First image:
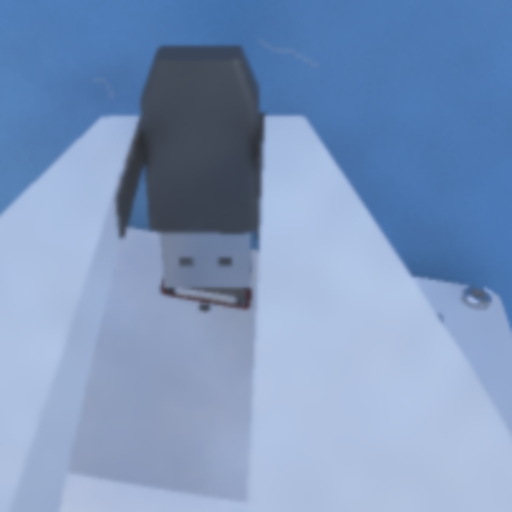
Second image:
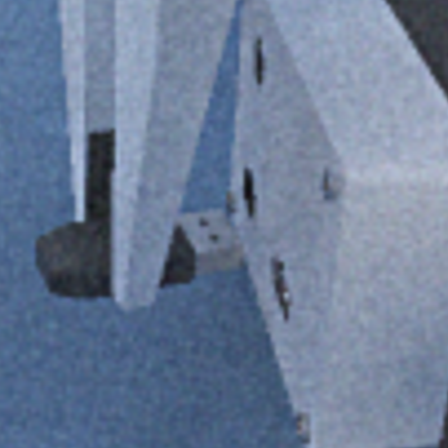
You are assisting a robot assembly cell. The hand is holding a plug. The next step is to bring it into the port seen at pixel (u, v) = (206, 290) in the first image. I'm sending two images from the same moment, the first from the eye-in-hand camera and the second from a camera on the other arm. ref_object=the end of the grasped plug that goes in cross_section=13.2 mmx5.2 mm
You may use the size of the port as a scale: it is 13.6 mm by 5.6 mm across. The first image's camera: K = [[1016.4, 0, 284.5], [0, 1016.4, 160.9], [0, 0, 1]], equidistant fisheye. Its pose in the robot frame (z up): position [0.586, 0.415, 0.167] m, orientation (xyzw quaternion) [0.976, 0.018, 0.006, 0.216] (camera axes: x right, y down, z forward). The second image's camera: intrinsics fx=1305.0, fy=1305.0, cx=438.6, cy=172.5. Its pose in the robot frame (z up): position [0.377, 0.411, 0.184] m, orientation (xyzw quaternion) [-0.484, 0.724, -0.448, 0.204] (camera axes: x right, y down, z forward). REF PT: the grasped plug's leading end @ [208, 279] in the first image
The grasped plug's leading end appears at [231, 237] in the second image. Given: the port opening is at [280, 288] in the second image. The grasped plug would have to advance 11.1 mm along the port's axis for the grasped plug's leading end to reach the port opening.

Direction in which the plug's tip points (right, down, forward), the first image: [0.00, 0.89, 0.46]
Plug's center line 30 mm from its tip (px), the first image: [200, 99]
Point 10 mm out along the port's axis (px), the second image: [232, 292]
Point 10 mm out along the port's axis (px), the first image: [216, 240]

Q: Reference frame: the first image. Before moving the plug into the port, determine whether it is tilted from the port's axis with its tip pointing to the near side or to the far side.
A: Far side

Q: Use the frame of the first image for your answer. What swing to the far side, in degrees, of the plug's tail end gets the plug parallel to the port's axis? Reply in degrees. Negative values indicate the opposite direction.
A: 3
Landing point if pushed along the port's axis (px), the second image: [286, 234]
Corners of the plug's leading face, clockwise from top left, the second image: [220, 208], [245, 245], [243, 267], [218, 230]
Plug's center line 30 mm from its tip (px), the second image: [81, 260]
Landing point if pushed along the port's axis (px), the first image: [197, 337]

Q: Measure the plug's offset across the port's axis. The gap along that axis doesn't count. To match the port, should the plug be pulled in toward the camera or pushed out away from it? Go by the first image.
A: Pushed out
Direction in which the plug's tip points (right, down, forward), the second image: [0.86, -0.12, 0.50]

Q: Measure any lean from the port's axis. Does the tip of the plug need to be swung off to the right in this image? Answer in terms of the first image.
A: No.

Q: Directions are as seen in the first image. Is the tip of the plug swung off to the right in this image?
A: Yes.

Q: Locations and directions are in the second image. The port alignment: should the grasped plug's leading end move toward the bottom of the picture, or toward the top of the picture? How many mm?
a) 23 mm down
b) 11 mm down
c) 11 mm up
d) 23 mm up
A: b

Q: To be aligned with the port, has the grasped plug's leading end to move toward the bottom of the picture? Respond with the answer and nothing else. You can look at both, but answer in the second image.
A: Yes

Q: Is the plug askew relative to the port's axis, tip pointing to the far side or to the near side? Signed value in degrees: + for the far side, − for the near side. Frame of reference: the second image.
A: 11
